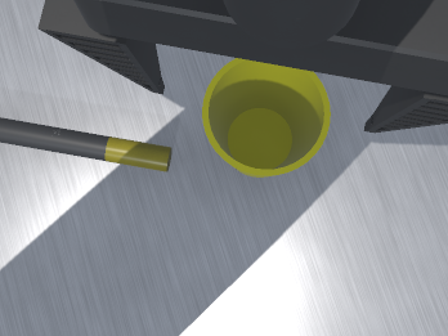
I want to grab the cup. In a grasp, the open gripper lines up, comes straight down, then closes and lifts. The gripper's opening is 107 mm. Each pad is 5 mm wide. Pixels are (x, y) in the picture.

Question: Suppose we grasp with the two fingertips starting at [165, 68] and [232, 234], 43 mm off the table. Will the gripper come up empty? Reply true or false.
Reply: true
